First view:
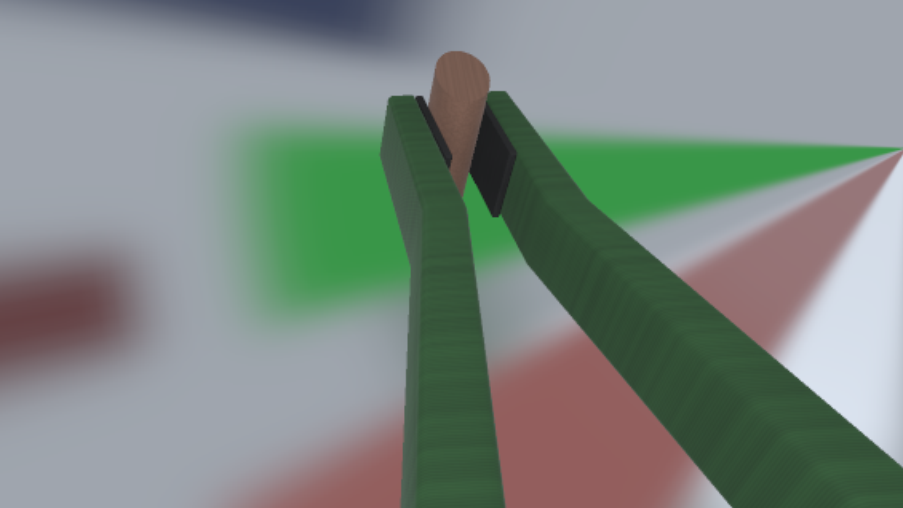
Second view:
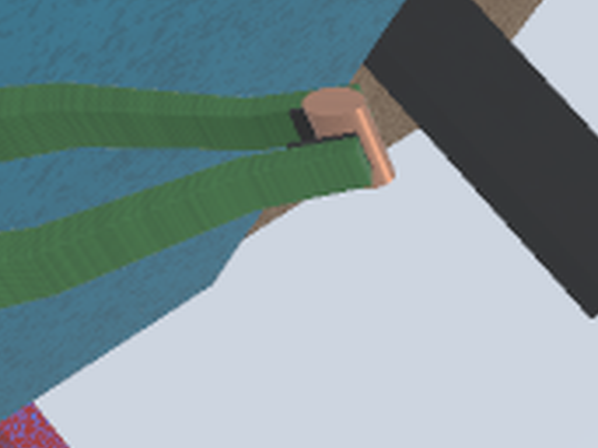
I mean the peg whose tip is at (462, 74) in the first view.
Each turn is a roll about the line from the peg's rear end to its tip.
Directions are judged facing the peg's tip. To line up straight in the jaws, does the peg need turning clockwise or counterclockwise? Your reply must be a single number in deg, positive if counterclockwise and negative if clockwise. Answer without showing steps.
12
